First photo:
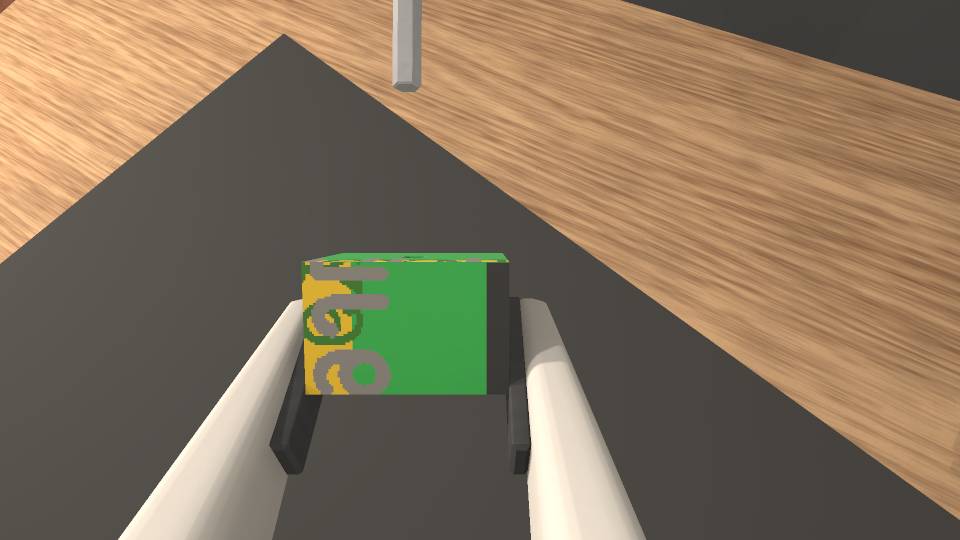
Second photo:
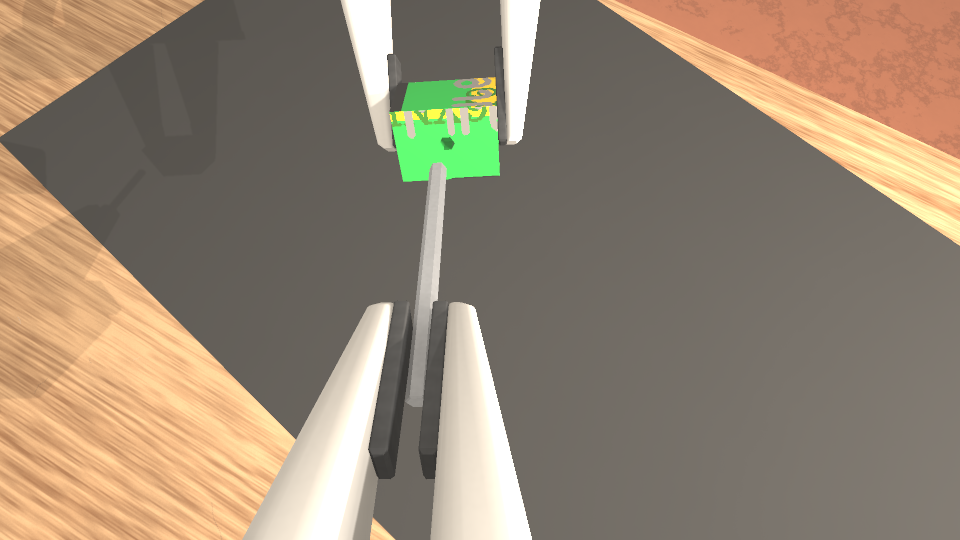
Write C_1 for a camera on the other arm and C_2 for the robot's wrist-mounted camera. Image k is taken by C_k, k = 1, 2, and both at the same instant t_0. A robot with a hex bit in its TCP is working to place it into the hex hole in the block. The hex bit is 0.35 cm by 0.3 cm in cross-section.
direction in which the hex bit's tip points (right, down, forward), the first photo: [0.00, 1.00, -0.02]
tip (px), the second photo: [438, 168]
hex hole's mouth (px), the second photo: [446, 143]
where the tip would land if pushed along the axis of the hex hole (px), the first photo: [409, 260]
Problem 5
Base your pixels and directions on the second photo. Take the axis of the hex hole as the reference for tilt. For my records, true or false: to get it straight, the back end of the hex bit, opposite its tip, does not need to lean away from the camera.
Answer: True
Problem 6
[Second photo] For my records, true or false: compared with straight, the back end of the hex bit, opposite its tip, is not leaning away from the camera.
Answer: False
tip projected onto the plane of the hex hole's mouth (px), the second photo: [443, 120]
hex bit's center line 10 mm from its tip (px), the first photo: [407, 4]
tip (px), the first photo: [406, 88]
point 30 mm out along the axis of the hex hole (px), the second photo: [439, 220]
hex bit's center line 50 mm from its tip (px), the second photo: [417, 400]
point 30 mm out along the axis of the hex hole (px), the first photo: [412, 25]
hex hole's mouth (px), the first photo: [414, 257]
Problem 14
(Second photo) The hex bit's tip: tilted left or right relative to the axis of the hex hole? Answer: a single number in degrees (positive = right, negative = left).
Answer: -1
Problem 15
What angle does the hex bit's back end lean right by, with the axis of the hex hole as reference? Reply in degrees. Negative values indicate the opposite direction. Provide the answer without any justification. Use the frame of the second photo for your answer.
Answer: 1
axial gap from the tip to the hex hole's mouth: 20.5 mm
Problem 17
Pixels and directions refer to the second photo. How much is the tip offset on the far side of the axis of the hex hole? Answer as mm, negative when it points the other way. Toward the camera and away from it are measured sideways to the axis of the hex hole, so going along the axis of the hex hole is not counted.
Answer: -5.7
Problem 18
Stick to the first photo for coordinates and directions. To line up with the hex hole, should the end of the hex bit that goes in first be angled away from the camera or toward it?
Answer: away
